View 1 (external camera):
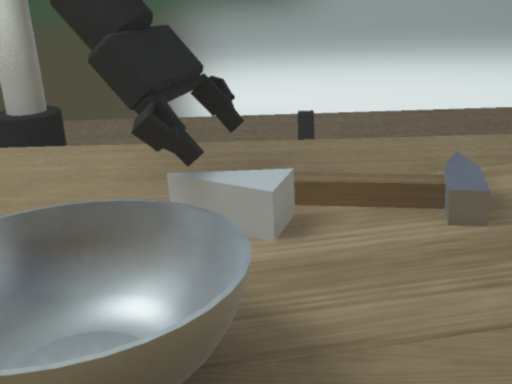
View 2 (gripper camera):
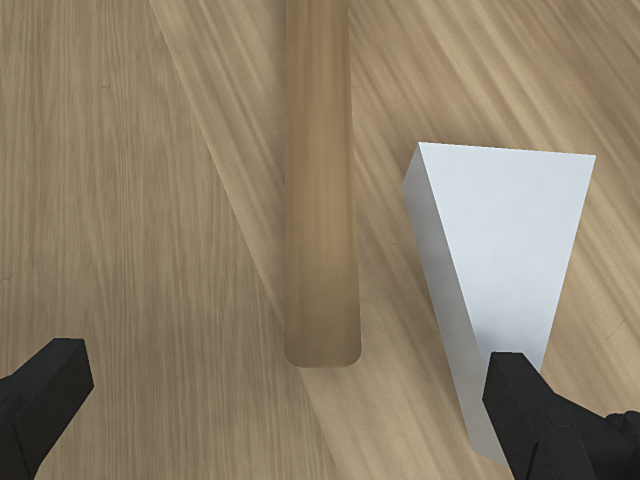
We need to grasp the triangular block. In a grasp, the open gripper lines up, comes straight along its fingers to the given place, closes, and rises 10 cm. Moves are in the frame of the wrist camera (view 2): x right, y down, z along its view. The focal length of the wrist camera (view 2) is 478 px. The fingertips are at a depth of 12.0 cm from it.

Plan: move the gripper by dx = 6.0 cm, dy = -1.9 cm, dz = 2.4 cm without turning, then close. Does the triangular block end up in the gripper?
Yes
